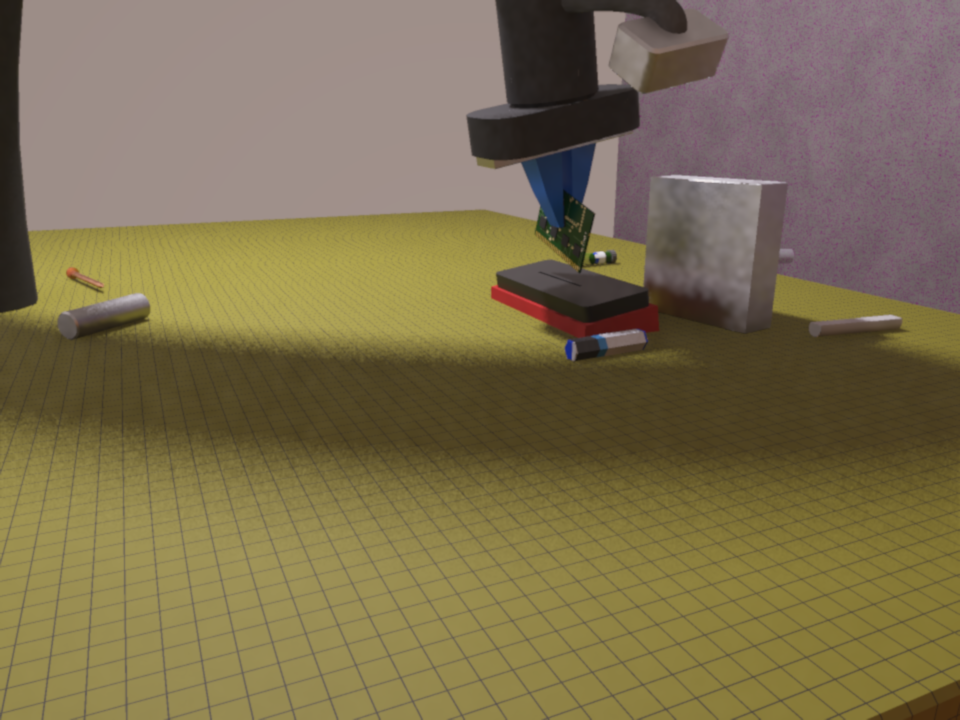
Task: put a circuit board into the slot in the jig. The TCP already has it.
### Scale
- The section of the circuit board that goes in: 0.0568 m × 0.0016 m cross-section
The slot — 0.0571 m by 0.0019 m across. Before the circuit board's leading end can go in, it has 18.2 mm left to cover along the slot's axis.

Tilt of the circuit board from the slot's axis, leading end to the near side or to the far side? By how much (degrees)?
far side, 15 degrees

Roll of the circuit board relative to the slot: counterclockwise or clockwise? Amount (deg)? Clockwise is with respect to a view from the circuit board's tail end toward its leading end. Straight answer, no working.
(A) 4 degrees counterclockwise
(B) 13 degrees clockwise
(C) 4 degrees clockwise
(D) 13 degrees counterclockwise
A

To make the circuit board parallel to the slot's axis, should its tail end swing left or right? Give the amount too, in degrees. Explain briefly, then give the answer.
Leading end at (556, 253)
30 mm back along its center line: (565, 213)
If it were straight, that would be at (552, 209)
The difference has a component of 12.4 px right
At about 1.5 px/mm, that's 12.4 / 1.5 = 8.3 mm
Its tail end leans asin(8.3 / 30) = 16° that way, so its leading end points left
Answer: left, 16 degrees

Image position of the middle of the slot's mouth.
(559, 278)

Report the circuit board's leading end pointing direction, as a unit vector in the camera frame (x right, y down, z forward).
[-0.13, 0.80, 0.59]

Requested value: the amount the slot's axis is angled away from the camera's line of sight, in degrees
75 degrees

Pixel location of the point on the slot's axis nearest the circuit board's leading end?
(556, 253)

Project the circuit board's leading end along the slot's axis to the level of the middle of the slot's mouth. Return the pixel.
(559, 278)

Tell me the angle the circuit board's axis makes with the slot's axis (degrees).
21 degrees
